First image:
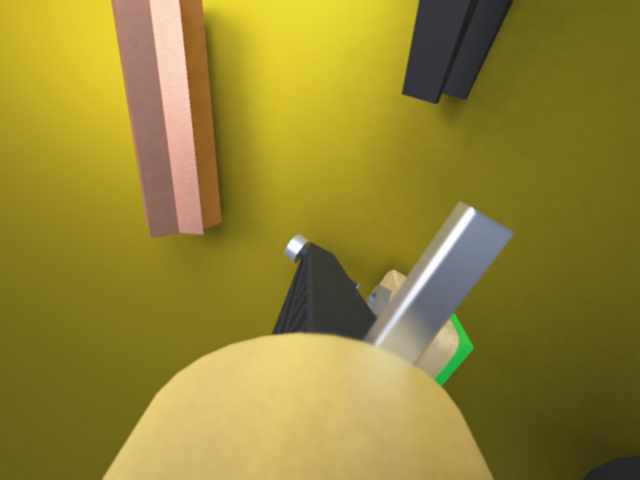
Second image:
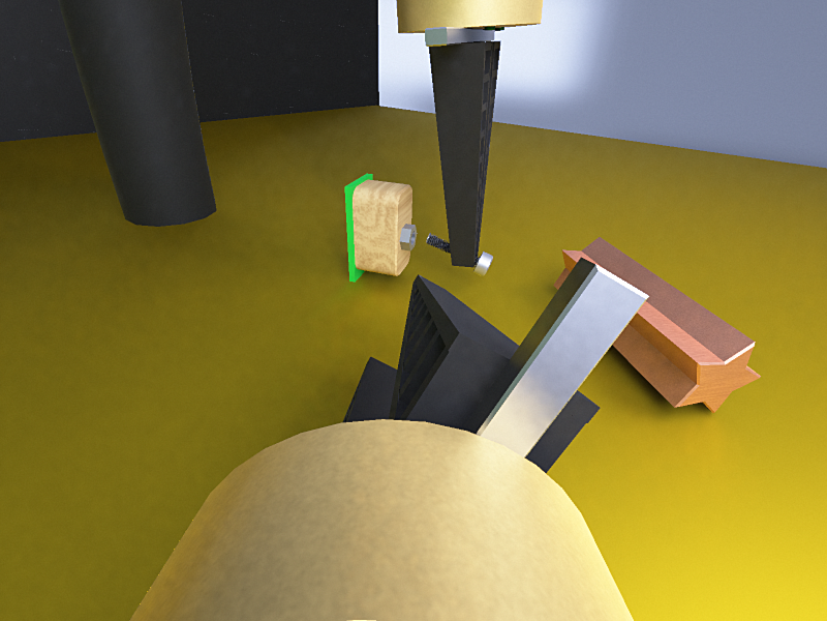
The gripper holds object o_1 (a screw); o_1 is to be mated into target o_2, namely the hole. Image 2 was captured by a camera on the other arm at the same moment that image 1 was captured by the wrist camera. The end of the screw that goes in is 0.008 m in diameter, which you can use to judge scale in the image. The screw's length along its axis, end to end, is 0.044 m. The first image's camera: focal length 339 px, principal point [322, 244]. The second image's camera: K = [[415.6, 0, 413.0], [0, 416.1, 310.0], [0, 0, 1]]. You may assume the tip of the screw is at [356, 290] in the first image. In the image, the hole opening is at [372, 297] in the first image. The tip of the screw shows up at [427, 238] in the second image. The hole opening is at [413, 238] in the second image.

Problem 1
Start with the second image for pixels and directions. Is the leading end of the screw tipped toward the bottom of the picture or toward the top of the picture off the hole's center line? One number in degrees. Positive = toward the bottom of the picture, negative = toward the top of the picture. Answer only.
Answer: -16
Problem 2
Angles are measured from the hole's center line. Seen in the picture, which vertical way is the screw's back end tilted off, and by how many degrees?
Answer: Down, 16°
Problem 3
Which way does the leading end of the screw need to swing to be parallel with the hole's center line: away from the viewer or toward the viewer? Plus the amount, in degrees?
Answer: Away, 8°
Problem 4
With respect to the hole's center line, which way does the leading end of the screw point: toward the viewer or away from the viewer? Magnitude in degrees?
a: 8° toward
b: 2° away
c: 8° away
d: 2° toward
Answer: a
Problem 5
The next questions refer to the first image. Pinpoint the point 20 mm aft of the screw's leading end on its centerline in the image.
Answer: [326, 269]
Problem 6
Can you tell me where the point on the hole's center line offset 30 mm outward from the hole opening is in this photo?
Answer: [324, 271]
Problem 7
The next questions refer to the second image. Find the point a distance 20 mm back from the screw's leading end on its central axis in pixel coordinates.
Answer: [455, 250]
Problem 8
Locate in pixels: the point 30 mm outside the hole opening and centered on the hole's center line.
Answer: [456, 244]
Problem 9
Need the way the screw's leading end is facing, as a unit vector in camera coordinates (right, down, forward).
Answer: [-0.90, -0.43, 0.05]
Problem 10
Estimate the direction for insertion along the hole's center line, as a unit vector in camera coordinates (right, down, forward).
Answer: [-0.95, -0.19, 0.23]
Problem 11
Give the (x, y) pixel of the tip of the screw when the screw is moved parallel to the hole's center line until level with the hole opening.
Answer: [413, 235]
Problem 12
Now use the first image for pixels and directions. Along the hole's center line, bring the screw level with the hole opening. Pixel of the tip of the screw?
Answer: [372, 299]
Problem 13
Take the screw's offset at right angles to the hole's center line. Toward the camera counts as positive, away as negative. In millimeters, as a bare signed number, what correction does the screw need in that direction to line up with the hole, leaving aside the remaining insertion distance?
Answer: -1.5
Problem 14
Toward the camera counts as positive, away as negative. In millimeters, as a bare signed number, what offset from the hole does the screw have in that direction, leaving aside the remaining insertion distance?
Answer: 1.5
